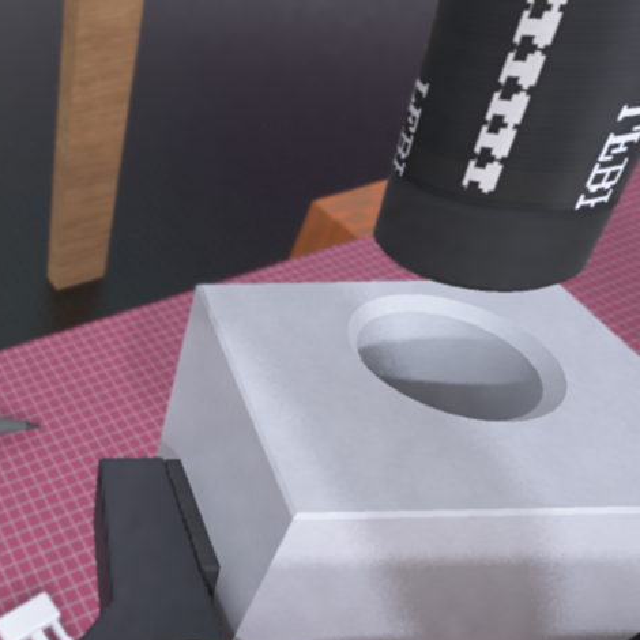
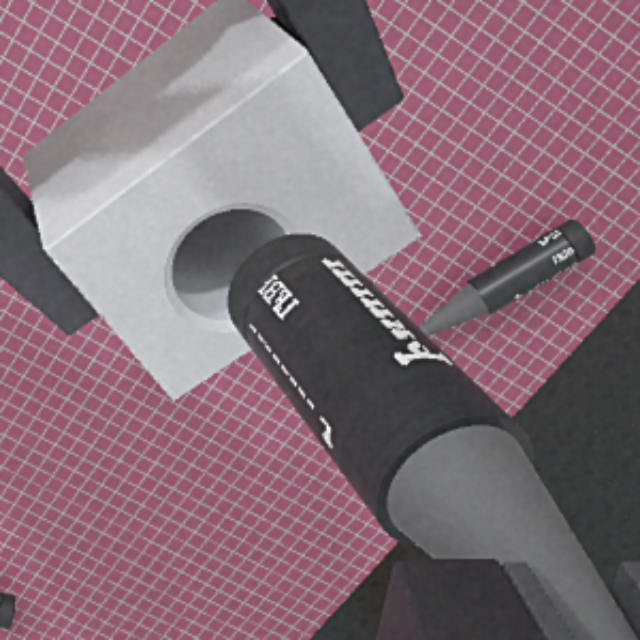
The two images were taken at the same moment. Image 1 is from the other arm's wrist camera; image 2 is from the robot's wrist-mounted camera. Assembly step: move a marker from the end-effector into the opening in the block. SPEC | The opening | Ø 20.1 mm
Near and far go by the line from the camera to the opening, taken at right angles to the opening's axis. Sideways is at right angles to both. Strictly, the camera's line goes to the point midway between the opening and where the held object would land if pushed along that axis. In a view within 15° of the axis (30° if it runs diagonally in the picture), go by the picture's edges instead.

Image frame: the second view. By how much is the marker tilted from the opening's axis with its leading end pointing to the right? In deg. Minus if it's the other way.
-5

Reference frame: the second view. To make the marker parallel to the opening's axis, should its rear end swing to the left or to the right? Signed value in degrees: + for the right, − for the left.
-5

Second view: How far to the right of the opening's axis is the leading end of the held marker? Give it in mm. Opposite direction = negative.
+5

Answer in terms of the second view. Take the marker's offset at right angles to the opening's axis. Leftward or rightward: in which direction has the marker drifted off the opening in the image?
Rightward

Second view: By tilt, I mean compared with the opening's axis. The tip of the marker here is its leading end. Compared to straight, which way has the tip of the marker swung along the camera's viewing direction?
Toward the camera

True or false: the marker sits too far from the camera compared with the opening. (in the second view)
False

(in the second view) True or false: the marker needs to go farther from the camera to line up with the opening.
True
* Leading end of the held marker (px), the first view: [470, 251]
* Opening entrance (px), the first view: [451, 351]
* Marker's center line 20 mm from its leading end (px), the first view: [552, 40]
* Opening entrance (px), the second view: [234, 270]
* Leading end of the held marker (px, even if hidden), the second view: [284, 287]
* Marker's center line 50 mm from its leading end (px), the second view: [459, 488]
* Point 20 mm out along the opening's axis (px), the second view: [267, 327]
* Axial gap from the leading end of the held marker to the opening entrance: 15 mm
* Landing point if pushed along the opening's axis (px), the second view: [258, 247]
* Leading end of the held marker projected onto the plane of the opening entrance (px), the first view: [412, 356]
